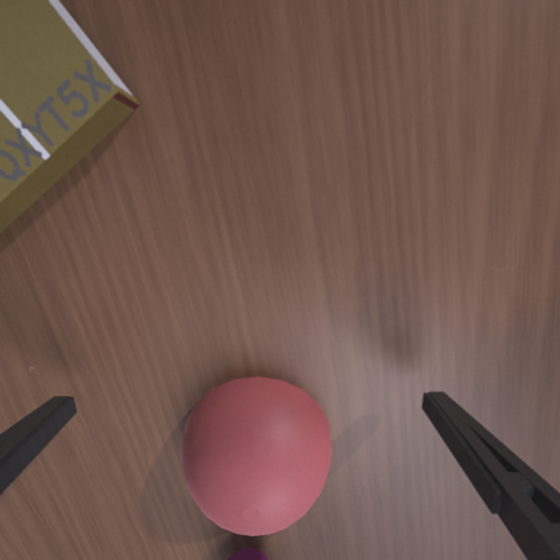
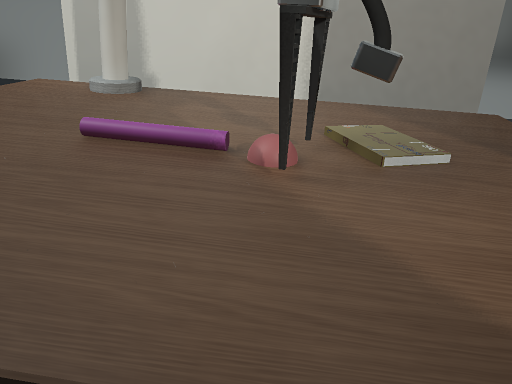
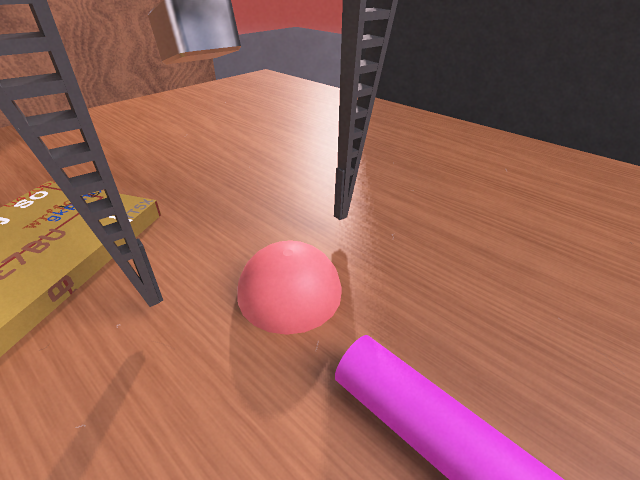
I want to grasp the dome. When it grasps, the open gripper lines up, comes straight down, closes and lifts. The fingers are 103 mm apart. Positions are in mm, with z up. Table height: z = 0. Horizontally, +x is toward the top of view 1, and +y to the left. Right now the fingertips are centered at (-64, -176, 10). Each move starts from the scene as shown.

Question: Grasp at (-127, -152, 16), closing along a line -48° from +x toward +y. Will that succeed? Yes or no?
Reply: No

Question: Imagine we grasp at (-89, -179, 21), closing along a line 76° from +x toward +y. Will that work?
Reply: No.

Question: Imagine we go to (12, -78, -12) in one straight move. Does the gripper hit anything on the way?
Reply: Yes

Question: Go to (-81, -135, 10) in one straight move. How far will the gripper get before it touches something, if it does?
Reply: About 32 mm

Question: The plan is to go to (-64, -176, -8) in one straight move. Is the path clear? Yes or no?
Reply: No
